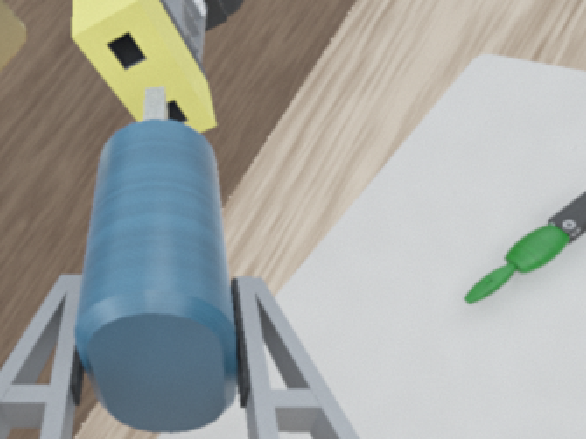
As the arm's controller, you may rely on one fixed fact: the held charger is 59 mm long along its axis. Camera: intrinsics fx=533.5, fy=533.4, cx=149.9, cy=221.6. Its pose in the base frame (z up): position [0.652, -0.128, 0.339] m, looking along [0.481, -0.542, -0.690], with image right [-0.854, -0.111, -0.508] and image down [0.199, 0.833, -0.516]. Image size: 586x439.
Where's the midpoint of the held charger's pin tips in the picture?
(162, 143)

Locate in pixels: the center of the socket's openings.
(150, 85)

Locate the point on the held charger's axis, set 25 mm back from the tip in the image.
(161, 219)

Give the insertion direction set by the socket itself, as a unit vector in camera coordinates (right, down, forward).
[-0.06, -0.79, 0.61]

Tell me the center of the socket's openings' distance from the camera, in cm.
13.3 cm

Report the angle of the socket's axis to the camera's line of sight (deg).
38

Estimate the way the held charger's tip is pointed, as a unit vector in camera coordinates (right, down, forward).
[0.02, -0.69, 0.73]

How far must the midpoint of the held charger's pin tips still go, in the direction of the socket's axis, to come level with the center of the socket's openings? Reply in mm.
18.2 mm

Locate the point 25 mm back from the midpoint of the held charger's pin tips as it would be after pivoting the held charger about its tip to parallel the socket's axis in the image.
(172, 233)

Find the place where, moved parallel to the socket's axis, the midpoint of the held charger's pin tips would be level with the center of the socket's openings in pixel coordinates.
(156, 90)

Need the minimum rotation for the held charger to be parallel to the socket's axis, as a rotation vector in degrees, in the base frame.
[-10, -2, 0]

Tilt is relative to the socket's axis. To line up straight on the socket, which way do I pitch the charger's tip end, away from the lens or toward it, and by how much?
Toward the lens, 9°

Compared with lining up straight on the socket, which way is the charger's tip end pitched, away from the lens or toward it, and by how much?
Away from the lens, 9°

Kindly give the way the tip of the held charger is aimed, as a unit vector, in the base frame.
[0.19, -0.97, -0.16]

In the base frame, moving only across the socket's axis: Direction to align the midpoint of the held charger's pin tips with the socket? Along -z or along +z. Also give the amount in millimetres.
2.2 mm +z

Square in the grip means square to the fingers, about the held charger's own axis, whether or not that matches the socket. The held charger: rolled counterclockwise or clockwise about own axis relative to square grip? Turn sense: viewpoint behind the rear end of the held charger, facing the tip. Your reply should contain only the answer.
counterclockwise

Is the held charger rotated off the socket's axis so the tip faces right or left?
right

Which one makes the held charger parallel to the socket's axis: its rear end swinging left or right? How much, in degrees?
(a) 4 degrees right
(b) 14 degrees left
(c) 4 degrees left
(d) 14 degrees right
a

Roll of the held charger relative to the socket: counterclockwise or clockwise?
clockwise

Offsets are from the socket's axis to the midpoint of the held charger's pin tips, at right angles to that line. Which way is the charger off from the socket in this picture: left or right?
right

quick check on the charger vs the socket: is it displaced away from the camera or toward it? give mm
away from the camera, 1.8 mm
